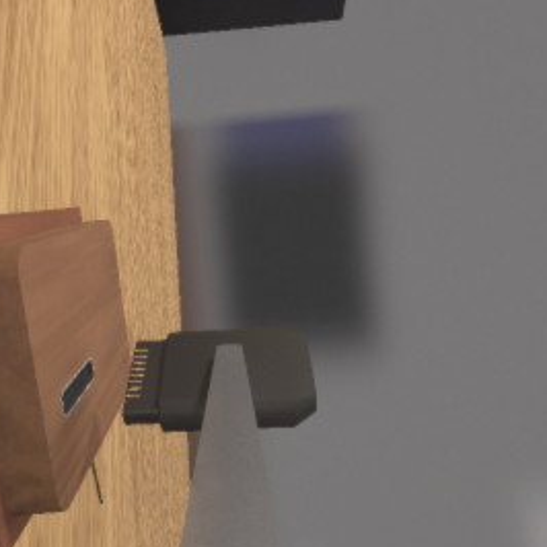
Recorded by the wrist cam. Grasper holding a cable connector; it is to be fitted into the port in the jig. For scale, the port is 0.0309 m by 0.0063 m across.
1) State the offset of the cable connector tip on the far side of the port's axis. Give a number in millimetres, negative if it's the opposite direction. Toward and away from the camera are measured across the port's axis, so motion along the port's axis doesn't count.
0.0
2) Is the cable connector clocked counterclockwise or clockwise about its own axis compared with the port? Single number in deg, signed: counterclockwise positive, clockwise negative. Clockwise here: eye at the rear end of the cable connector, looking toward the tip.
23
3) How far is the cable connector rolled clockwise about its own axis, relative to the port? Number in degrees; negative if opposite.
-23
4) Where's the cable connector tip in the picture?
[131, 380]
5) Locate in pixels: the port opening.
[79, 385]
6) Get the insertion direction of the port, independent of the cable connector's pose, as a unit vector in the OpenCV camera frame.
[-1.00, 0.09, 0.00]
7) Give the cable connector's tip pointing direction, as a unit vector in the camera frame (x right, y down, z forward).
[-1.00, 0.04, -0.01]
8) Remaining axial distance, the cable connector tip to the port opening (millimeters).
14.7 mm
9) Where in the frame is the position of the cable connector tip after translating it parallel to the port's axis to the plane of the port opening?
[79, 385]
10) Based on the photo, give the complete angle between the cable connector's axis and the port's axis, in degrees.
3°
